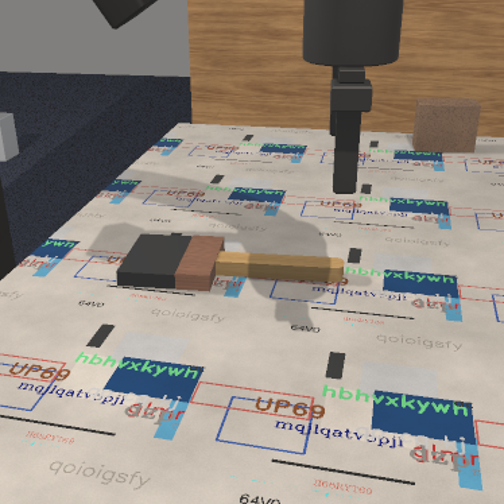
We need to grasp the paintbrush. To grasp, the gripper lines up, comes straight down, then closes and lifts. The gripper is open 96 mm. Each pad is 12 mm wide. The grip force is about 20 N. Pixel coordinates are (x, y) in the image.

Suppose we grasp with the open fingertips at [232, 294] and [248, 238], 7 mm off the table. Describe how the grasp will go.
It's held firmly, and lifts cleanly.
